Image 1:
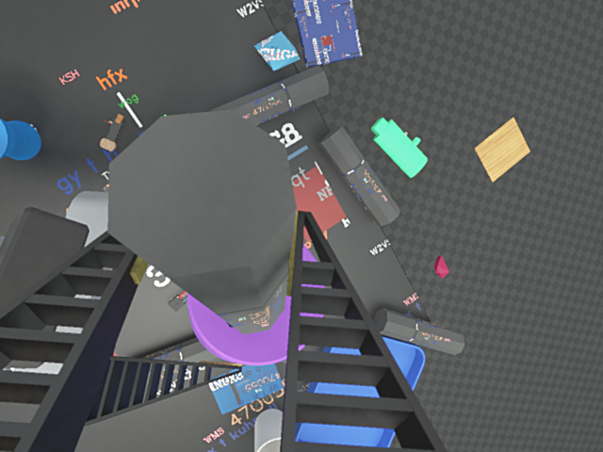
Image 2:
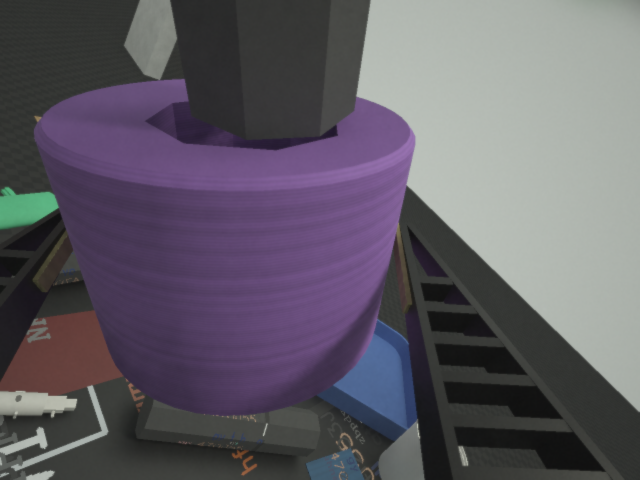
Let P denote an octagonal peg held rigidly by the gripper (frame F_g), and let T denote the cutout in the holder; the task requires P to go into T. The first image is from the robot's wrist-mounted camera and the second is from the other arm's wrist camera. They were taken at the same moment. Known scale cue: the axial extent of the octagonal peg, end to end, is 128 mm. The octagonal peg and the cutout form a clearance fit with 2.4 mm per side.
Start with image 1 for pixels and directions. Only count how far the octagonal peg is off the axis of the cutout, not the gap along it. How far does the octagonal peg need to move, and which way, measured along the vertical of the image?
4.6 mm toward the top

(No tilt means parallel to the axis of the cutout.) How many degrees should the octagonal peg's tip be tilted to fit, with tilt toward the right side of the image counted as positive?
-13°

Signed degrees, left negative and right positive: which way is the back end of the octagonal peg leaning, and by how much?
-13°

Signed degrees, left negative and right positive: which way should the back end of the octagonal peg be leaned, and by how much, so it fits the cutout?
+13°

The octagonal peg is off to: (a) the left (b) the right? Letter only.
b

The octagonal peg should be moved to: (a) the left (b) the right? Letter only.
a

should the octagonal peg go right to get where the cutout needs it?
no
